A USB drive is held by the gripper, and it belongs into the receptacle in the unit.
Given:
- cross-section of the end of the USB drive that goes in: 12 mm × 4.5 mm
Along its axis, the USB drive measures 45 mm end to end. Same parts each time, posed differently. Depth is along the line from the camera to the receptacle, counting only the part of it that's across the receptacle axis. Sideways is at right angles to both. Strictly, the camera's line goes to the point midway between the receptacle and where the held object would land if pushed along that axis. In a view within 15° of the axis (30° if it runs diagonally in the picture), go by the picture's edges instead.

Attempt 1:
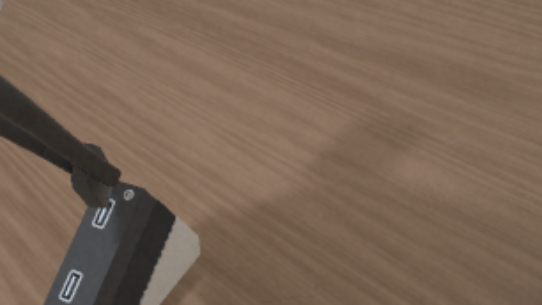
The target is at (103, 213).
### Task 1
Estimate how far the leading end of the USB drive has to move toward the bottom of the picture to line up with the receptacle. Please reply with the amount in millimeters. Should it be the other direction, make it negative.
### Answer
+7.0
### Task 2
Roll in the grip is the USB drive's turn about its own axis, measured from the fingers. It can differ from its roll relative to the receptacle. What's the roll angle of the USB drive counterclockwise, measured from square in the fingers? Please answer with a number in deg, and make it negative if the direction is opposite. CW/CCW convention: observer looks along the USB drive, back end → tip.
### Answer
+12
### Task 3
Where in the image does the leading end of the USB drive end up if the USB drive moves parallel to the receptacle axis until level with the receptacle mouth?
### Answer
(117, 204)

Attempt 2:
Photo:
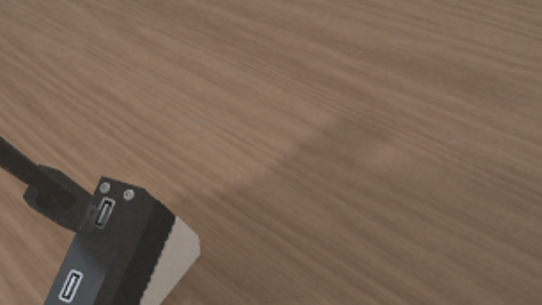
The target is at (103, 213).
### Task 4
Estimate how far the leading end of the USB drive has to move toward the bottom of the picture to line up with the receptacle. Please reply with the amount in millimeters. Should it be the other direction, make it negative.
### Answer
-6.2
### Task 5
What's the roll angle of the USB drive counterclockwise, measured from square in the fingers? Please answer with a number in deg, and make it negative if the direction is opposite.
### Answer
+10
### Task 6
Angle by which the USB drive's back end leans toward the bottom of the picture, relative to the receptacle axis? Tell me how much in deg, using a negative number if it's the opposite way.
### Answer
0
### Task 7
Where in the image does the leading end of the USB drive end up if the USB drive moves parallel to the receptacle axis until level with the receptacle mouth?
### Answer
(93, 222)

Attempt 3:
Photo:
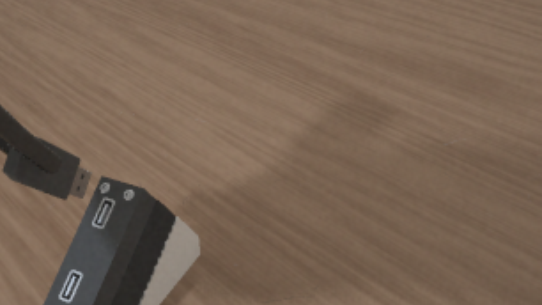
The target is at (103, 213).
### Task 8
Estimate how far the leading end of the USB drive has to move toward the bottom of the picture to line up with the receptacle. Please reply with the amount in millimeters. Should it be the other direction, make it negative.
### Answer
+4.8
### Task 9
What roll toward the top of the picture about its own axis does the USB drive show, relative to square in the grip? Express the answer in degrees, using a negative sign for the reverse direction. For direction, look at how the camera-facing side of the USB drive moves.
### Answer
0
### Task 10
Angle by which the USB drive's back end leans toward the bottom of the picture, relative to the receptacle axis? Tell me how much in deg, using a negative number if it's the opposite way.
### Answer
+9
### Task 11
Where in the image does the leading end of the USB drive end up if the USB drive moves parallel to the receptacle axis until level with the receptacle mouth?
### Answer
(107, 203)

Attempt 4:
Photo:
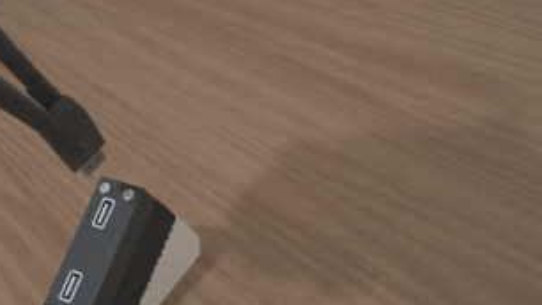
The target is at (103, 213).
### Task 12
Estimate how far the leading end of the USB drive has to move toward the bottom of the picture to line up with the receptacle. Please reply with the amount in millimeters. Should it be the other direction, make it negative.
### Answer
+14.2
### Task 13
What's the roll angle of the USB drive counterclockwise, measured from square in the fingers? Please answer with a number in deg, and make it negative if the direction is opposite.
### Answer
+26
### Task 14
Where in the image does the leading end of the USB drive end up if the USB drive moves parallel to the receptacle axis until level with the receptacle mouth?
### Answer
(118, 186)

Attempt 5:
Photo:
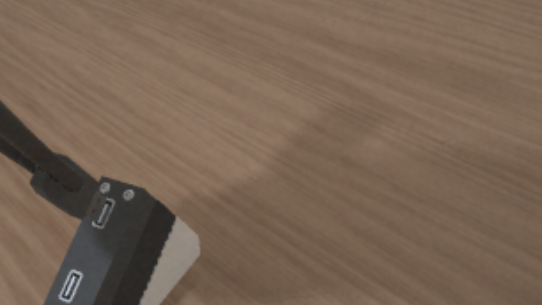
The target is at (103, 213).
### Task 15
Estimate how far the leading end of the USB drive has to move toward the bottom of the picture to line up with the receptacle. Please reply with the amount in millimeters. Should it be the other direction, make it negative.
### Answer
0.0
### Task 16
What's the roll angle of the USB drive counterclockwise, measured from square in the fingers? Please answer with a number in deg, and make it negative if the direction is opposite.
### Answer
0
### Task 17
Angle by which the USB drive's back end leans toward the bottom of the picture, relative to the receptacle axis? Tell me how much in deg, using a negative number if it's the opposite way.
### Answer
0
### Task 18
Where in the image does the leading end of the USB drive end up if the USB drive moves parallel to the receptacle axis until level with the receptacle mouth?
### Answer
(103, 213)

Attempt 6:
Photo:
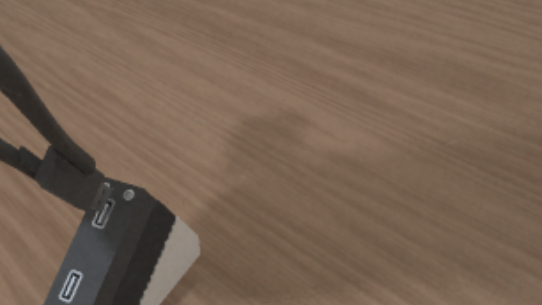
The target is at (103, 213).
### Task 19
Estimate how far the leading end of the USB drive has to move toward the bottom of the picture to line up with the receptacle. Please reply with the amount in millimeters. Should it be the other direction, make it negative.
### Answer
+4.9
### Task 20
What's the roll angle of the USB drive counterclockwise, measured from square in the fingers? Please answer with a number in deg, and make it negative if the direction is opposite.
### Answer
-32
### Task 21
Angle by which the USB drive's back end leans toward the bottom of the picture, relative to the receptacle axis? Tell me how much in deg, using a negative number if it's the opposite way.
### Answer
+3
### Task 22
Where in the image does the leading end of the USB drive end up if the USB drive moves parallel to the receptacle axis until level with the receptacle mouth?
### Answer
(107, 202)
